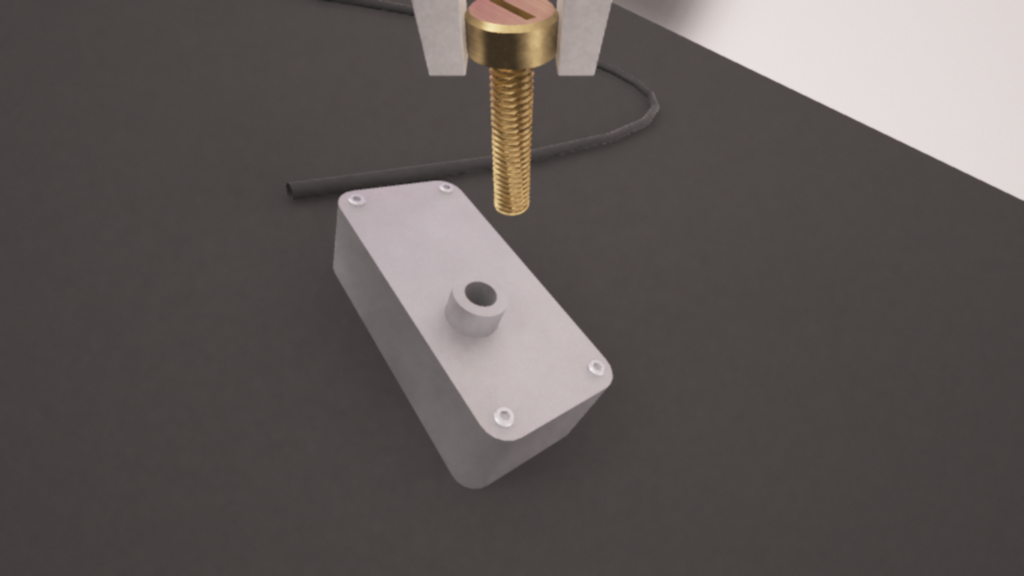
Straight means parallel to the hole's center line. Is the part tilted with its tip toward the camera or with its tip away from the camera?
It's tilted 9° with its tip away from the camera.

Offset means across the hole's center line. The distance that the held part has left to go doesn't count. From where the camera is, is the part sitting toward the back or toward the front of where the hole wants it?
back

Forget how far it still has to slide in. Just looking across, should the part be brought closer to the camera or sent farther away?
closer

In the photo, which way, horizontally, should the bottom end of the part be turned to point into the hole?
Left

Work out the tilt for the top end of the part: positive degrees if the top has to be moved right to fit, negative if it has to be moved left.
+16°

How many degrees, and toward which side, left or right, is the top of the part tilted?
16 degrees, left
